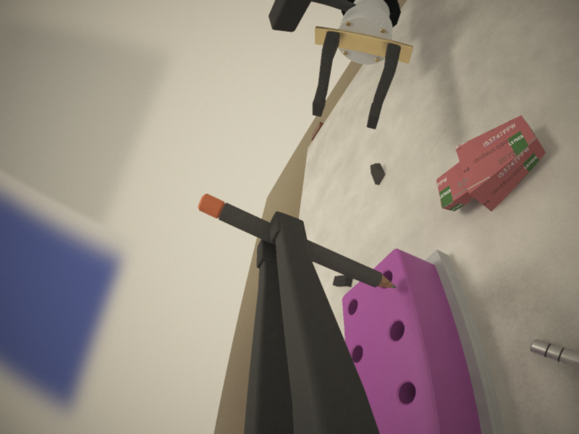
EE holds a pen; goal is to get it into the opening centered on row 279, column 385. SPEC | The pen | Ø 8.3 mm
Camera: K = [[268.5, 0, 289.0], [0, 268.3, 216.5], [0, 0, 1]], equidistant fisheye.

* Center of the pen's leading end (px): (396, 287)
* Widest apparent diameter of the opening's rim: 19 px
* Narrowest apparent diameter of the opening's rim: 11 px
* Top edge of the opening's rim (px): (388, 270)
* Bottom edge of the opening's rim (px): (382, 288)
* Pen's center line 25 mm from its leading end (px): (357, 271)
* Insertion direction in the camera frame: [0.90, 0.36, 0.24]
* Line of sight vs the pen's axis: 54 deg
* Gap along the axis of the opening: 2 mm
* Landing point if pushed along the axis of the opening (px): (398, 288)
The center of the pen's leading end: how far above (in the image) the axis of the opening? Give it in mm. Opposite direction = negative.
-2
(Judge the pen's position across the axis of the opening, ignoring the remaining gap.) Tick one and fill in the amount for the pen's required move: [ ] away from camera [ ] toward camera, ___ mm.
Away from camera, 13 mm
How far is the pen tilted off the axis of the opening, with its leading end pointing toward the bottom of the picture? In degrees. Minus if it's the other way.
4
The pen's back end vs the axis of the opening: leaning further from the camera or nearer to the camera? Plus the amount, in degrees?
Further, 5 deg
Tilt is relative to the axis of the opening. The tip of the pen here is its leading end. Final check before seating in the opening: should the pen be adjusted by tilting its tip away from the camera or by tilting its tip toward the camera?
It should be adjusted by tilting its tip 5° away from the camera.
